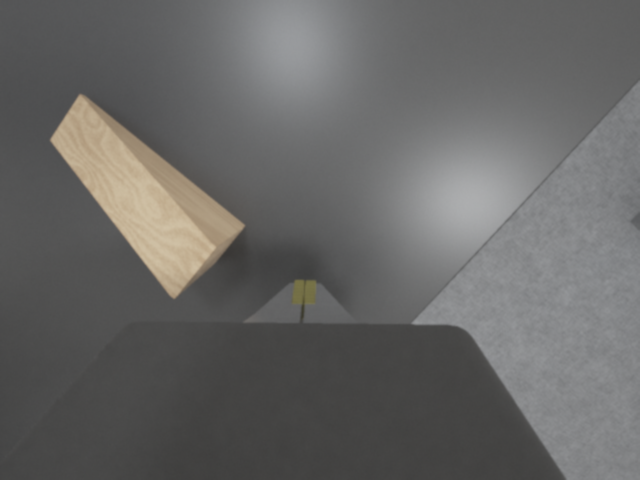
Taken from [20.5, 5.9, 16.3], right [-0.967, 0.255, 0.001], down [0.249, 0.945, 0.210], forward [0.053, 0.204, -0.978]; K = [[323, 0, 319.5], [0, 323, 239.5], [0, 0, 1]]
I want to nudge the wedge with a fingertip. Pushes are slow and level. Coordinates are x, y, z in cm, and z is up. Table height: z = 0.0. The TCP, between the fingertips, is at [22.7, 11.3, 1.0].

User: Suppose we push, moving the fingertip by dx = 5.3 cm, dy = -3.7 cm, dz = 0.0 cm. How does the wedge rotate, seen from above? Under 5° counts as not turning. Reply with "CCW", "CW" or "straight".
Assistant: CW

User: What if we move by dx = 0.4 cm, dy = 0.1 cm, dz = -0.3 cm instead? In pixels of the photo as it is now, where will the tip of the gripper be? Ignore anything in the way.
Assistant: [298, 289]

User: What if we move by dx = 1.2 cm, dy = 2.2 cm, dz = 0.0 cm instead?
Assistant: [294, 332]

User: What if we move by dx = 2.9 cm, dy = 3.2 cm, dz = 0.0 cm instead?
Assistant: [267, 357]
